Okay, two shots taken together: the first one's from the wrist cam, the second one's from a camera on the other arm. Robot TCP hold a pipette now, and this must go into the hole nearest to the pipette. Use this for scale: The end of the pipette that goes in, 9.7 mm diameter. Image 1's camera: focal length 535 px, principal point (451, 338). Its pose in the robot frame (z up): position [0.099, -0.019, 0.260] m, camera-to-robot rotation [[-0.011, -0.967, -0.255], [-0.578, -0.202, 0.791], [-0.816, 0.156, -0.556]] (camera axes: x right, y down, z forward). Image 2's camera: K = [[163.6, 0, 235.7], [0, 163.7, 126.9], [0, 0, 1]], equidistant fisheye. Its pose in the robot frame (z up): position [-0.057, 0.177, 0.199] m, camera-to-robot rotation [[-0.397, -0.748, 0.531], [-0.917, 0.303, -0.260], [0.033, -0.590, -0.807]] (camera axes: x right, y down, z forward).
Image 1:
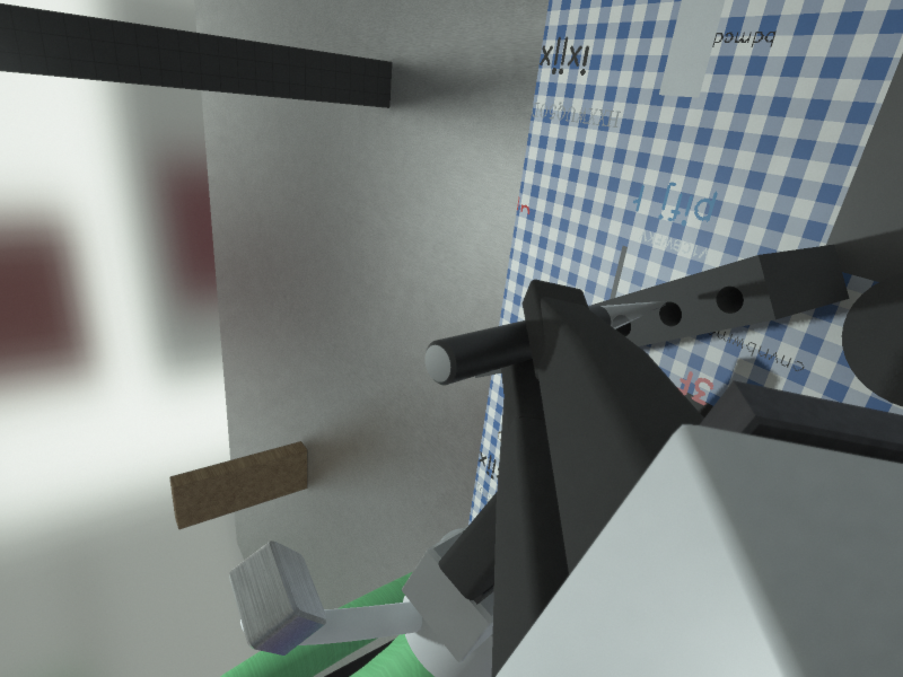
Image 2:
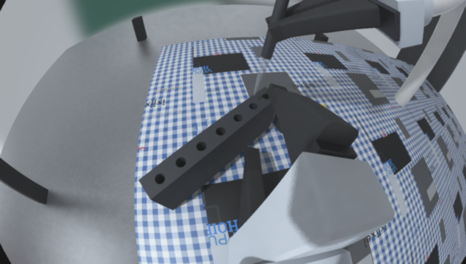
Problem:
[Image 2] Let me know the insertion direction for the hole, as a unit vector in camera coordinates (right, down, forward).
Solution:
[-0.03, 0.59, 0.81]
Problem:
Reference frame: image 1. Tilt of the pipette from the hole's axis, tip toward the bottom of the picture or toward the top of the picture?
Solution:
Up
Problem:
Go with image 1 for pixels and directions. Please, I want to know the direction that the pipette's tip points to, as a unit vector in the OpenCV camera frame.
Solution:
[0.72, -0.16, 0.68]
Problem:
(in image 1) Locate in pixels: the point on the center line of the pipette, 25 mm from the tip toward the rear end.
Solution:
(631, 311)
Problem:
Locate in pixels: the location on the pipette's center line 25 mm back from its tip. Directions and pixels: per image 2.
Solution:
(260, 76)
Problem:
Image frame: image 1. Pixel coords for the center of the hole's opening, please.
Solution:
(670, 314)
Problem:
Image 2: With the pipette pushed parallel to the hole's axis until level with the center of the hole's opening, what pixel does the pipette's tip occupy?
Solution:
(253, 102)
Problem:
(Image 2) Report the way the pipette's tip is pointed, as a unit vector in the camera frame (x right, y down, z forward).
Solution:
[-0.17, 0.65, 0.74]
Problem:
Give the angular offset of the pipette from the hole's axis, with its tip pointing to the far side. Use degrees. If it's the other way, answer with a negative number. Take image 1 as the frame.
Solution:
9
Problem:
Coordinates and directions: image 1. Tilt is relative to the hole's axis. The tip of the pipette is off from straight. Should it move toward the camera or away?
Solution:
toward
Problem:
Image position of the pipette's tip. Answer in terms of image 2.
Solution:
(254, 95)
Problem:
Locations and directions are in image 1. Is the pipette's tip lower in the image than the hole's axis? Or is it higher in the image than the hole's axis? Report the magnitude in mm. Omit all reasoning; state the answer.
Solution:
4.8 mm higher
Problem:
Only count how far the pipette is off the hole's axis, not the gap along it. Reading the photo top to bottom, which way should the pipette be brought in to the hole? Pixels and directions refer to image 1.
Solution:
Toward the bottom
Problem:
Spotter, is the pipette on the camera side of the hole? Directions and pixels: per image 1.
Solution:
Yes
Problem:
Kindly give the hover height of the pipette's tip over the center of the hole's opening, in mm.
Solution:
10.6
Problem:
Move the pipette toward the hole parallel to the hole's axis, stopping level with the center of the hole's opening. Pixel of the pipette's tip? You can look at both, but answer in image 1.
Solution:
(679, 300)
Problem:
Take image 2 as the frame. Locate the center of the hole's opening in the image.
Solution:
(253, 106)
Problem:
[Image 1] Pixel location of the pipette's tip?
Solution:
(663, 303)
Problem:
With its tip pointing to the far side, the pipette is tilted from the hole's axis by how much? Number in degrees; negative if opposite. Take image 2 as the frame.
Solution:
-6
